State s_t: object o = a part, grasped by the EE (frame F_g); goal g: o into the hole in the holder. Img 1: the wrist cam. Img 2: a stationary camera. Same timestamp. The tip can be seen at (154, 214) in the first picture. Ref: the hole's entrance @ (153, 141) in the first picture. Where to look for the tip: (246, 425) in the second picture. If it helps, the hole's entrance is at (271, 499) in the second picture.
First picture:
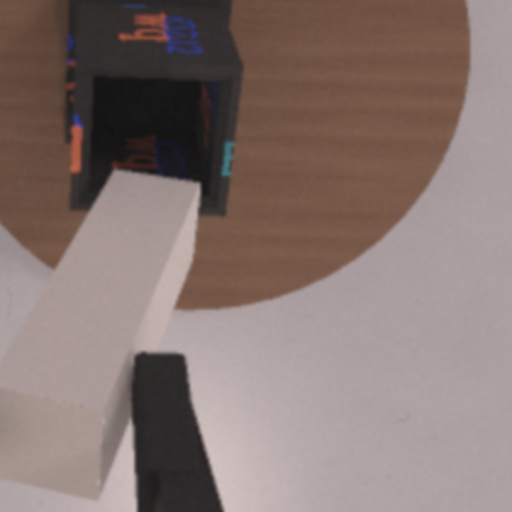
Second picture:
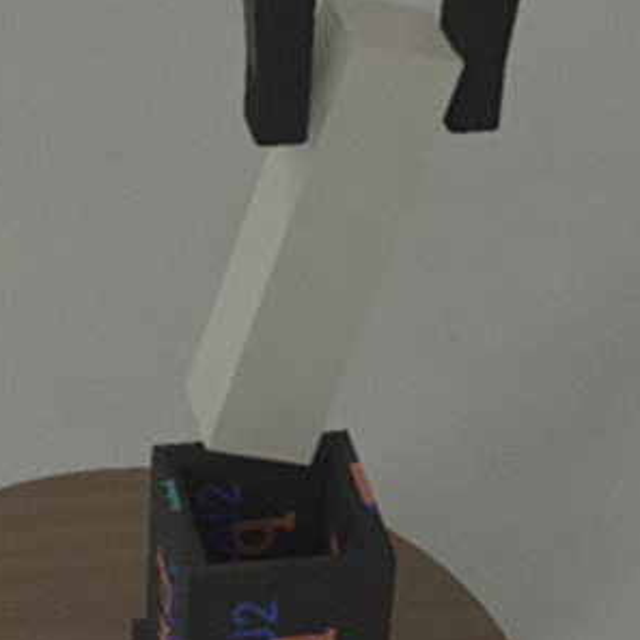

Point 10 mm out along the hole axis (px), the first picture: (155, 161)
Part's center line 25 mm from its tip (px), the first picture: (124, 276)
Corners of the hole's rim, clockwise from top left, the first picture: (93, 79), (222, 84), (209, 200), (87, 195)
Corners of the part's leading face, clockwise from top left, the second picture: (185, 386), (285, 402), (309, 464), (206, 449)
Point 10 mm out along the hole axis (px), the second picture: (274, 449)
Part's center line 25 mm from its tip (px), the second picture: (293, 298)
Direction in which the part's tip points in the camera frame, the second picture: [-0.26, 0.86, 0.44]
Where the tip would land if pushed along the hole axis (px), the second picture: (245, 443)
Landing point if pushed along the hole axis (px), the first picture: (153, 206)
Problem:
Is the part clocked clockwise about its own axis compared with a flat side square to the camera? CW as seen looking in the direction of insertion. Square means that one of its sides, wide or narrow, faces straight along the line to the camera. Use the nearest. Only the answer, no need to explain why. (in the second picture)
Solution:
No
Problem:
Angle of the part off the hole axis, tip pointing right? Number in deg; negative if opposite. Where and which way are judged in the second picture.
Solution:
-15
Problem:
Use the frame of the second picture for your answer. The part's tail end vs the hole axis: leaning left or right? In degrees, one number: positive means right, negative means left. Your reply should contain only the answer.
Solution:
15
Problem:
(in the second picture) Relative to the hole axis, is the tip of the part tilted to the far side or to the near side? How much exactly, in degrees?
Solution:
5 degrees to the near side
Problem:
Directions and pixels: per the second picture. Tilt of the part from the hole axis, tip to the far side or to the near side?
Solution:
Near side
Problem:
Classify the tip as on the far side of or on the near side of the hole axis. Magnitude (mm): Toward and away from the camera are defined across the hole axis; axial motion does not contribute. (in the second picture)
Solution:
14 mm to the far side
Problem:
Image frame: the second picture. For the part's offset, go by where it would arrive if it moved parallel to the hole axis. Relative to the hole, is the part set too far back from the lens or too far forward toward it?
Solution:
Too far back from the lens, 14 mm.
